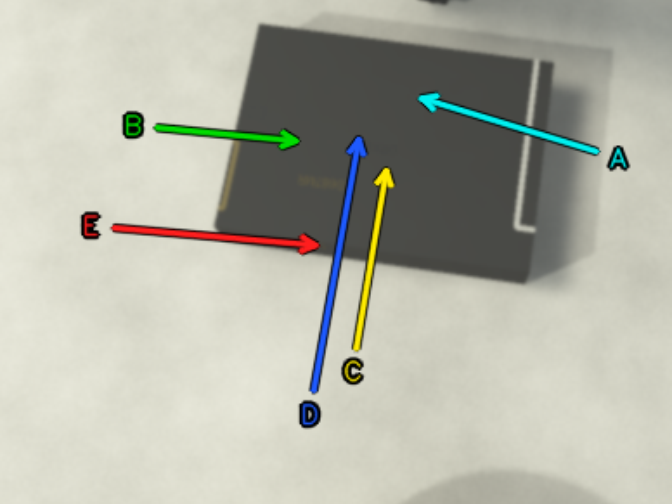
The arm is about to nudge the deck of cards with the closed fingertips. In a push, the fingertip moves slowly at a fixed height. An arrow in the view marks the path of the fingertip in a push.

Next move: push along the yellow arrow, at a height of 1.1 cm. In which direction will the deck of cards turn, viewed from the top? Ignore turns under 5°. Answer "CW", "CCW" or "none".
none
